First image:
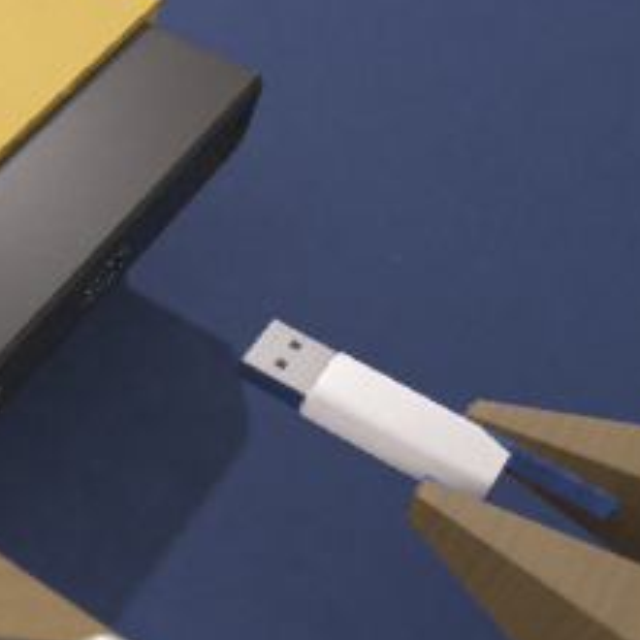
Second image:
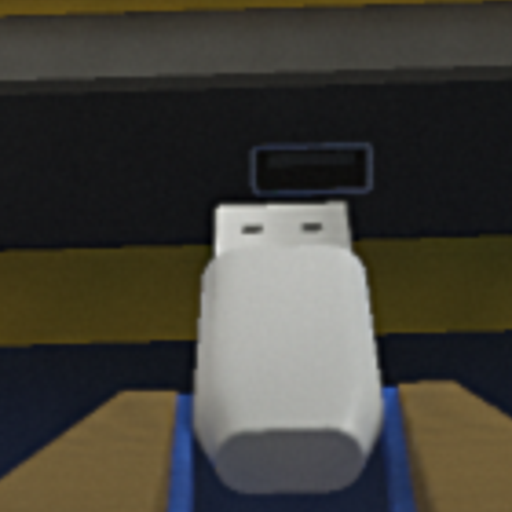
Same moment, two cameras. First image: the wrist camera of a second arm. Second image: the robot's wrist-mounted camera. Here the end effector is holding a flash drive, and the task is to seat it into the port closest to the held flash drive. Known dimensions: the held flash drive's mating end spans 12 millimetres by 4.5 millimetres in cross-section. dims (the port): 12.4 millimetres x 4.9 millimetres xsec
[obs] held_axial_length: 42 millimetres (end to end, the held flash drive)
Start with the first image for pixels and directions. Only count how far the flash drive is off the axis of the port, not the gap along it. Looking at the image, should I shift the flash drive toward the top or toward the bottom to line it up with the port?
Shift it toward the bottom of the image.
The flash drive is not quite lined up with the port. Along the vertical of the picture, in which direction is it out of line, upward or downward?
Upward
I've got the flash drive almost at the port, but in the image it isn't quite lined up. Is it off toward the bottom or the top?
top
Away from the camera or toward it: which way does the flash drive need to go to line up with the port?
away
